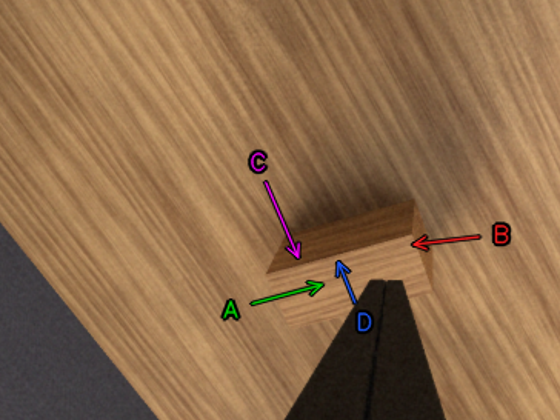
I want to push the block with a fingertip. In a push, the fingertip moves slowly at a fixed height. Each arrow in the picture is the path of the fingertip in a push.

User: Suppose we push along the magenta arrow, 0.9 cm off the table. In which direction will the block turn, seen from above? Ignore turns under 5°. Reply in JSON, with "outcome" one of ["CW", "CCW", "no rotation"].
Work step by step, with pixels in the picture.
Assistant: The push goes from (265, 182) to (298, 256).
In the picture, it goes mostly down.
The center of mass is at (354, 262). Projected to the push's height, it's at (357, 251).
The push's line passes left of the center of mass.
Pushing down, left of the center of mass, turns it counterclockwise.
Answer: {"outcome": "CCW"}
